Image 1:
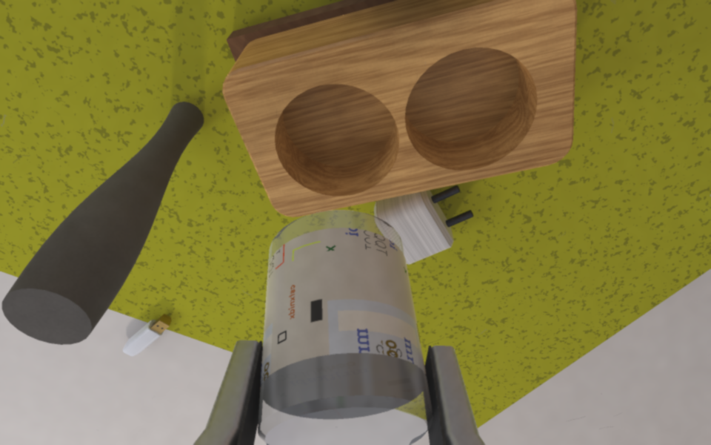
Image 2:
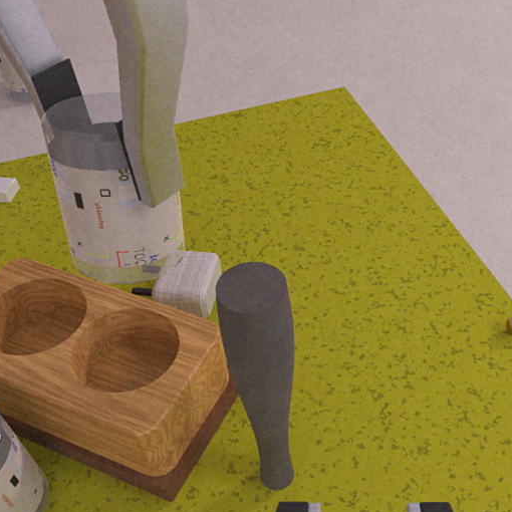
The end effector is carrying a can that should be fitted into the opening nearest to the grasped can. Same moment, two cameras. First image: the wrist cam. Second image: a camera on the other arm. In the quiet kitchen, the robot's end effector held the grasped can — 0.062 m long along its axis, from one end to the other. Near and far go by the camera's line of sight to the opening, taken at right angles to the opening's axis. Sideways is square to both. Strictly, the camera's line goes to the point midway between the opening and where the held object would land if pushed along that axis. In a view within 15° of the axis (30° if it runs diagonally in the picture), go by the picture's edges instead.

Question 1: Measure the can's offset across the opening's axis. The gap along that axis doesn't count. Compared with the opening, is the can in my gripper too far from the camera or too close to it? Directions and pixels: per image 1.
It's too far from the camera.

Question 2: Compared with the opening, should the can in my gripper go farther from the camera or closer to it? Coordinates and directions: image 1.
It should go closer to the camera.

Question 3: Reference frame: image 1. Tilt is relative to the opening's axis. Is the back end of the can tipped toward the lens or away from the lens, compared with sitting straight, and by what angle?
Away from the lens, 11°

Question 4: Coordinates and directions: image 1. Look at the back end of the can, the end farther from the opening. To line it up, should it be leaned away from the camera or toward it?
Toward it

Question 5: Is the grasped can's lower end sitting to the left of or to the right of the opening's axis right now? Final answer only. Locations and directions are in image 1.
Right

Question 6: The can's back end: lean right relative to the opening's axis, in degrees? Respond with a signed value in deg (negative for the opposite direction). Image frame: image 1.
6

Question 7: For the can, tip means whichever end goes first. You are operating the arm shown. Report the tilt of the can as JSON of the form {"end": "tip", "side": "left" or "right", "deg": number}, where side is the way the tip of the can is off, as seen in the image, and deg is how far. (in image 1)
{"end": "tip", "side": "left", "deg": 6}
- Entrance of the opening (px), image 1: (337, 144)
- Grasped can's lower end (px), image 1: (336, 251)
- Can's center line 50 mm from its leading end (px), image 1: (344, 392)
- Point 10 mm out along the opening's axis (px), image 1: (336, 156)
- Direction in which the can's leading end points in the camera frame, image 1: [-0.07, -0.75, 0.66]
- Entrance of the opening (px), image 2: (125, 348)
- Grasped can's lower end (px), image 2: (130, 256)
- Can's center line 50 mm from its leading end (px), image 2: (111, 143)
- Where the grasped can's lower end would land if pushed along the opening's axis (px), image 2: (152, 323)
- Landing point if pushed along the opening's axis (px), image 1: (340, 182)
